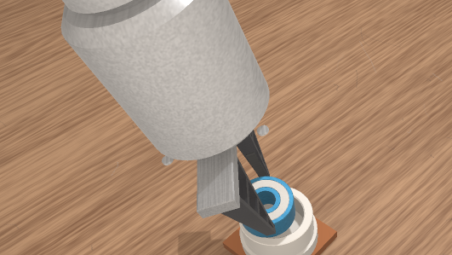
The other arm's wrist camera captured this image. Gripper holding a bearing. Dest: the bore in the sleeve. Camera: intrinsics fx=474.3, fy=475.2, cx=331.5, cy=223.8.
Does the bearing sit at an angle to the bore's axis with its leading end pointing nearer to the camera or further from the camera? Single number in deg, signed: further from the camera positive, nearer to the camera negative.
+7

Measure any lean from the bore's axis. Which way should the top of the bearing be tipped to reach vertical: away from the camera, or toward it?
away

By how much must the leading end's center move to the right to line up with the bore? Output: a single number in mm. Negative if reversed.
+4.3
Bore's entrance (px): [275, 214]
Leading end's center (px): [267, 212]
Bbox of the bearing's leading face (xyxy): [240, 189, 295, 237]
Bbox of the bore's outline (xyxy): [247, 192, 303, 237]
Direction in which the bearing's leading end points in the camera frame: [0.00, 0.47, 0.88]
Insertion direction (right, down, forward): [0.01, 0.57, 0.82]
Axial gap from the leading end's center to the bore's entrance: 2.1 mm
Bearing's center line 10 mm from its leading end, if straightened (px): [265, 202]
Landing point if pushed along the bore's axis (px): [268, 215]
